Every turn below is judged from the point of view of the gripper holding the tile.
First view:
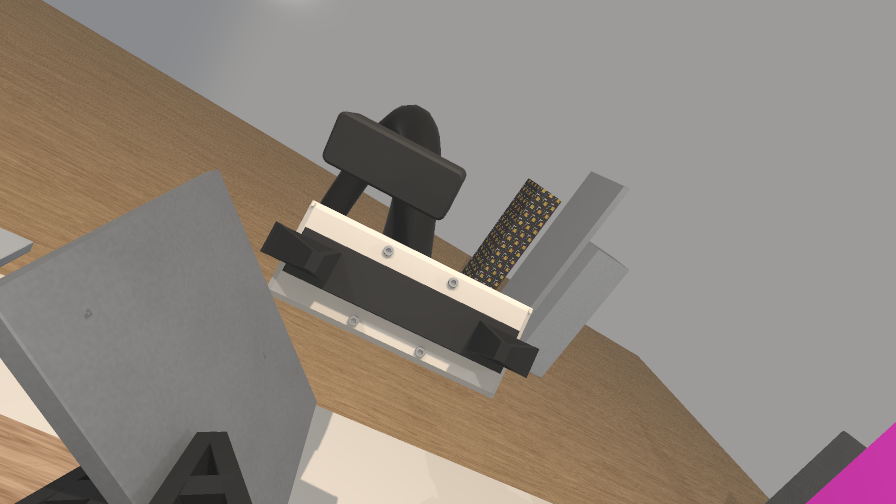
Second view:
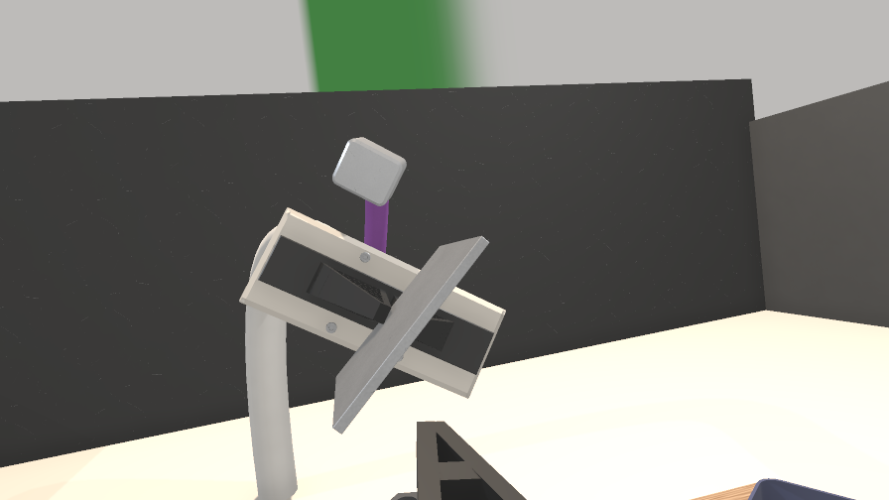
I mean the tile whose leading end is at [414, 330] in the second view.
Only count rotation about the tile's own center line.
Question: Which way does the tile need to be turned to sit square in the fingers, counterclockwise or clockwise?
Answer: Clockwise
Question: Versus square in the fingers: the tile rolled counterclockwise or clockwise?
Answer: Counterclockwise
